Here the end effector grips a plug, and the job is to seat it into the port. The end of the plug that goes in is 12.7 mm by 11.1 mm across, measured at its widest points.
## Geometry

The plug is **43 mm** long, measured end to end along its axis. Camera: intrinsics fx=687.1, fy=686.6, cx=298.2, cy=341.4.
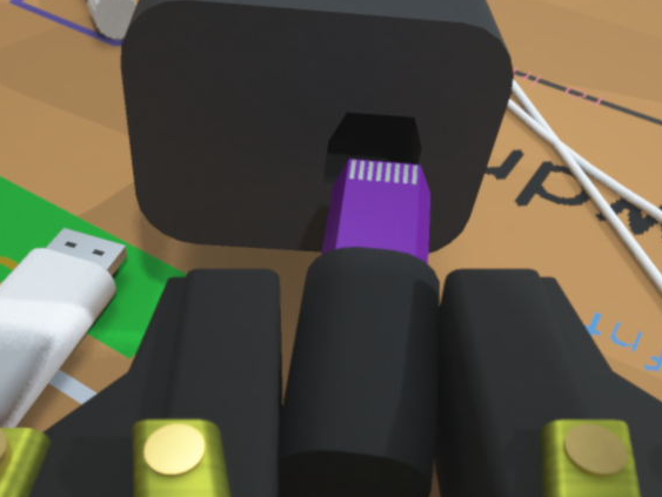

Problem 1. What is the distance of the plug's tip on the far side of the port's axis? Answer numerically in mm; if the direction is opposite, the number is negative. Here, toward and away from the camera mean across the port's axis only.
0

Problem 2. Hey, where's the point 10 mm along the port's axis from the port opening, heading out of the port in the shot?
[379, 194]

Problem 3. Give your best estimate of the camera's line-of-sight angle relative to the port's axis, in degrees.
33.3

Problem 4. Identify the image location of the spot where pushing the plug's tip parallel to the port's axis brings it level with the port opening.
[375, 152]

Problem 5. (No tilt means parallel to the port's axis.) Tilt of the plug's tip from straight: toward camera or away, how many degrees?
Toward, 3.4°

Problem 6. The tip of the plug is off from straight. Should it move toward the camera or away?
away

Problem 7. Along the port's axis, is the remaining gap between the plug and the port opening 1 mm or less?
No

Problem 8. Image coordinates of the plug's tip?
[380, 194]

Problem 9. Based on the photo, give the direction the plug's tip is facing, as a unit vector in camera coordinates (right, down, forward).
[0.14, -0.79, 0.59]

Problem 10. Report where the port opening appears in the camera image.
[373, 152]

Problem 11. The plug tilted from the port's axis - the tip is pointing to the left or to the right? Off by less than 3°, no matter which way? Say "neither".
Right

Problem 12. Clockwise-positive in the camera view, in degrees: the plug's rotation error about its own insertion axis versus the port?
-4.6°

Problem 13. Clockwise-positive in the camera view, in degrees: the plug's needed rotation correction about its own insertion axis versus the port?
4.6°

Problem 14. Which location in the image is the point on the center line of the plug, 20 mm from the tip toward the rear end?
[369, 311]
